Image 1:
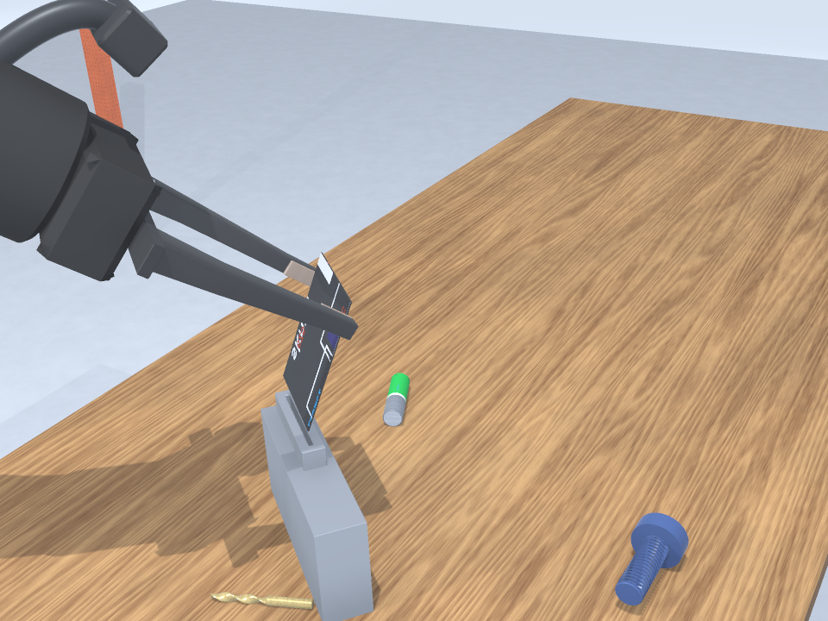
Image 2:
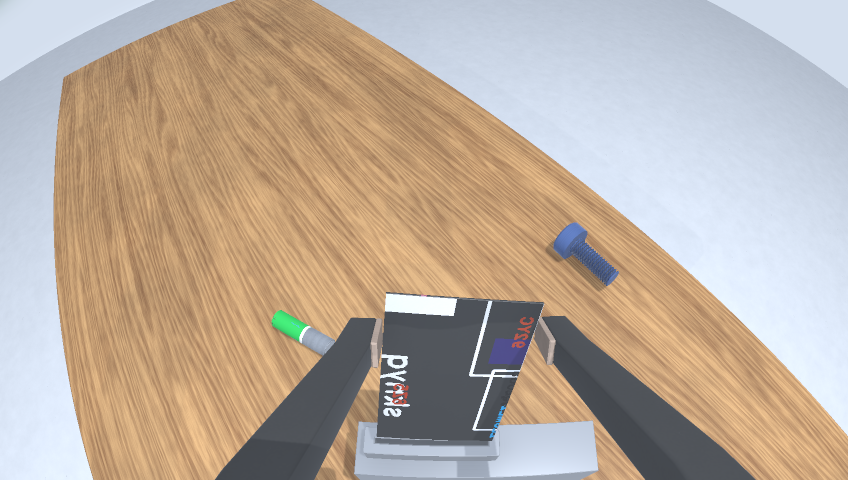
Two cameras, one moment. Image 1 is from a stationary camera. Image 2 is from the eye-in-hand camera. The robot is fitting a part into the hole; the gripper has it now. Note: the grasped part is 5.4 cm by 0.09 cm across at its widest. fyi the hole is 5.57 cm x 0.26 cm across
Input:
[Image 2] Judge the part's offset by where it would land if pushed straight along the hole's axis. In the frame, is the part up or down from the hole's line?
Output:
It's down from the line in the frame.
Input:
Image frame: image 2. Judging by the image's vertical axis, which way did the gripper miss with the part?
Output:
Down
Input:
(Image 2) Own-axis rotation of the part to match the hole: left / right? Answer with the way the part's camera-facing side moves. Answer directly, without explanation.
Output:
Left
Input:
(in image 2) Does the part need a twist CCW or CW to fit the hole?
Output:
It needs a 2° twist CW.
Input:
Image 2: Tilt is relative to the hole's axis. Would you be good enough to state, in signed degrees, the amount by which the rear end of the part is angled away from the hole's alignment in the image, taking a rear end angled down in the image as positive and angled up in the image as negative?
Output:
-19°
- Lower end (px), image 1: [295, 402]
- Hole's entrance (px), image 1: [298, 418]
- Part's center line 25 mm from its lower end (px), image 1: [306, 367]
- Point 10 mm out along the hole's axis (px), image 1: [297, 404]
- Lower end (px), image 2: [435, 439]
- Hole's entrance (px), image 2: [431, 442]
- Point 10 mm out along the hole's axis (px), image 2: [432, 437]
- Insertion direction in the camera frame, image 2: [0.00, 0.63, 0.78]
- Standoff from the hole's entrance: 12 mm
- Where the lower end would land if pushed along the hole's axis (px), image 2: [434, 444]
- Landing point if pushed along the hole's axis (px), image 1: [297, 420]
